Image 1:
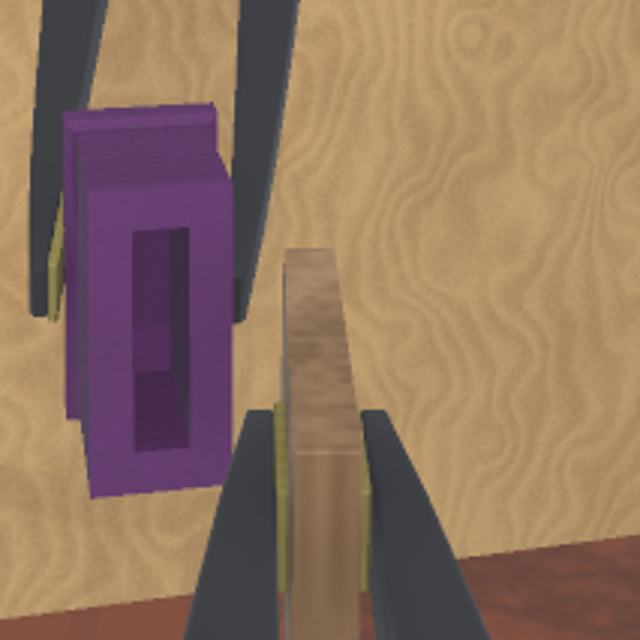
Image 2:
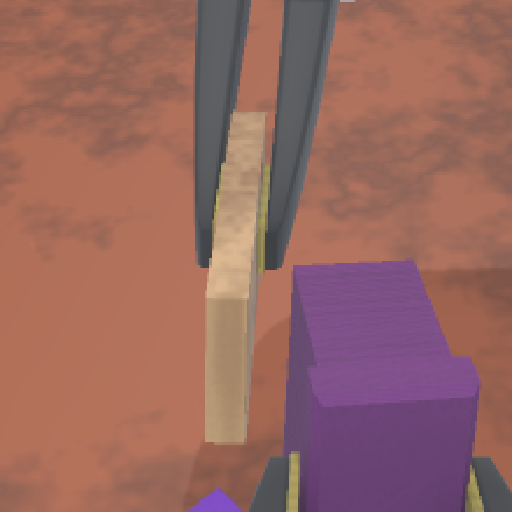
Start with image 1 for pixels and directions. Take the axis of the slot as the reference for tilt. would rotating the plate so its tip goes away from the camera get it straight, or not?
no
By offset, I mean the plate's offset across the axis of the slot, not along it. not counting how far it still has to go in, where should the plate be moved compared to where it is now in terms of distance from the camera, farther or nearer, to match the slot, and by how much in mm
nearer, 6.6 mm
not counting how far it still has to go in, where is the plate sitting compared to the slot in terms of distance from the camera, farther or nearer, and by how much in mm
farther, 6.6 mm
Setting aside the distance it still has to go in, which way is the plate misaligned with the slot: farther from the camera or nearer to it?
Farther
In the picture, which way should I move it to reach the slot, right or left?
left
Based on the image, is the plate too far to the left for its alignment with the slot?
No
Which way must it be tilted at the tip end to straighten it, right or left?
left
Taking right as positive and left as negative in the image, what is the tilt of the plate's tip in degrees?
8.3°
